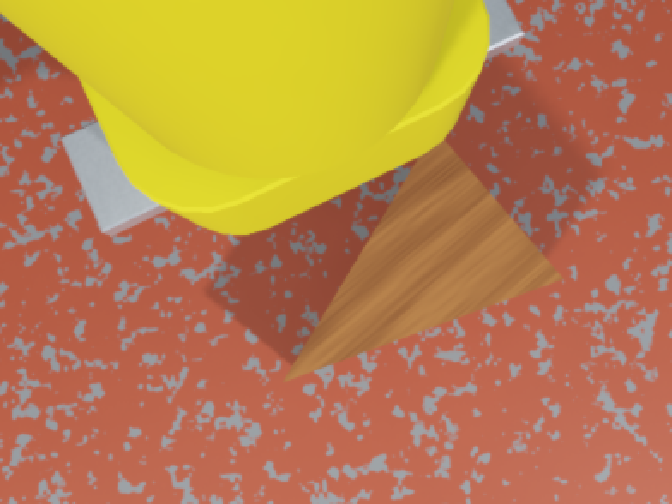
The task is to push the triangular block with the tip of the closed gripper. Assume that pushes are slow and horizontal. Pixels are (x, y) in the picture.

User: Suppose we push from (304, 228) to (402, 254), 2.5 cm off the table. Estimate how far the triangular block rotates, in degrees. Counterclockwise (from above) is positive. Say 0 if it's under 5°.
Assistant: 0
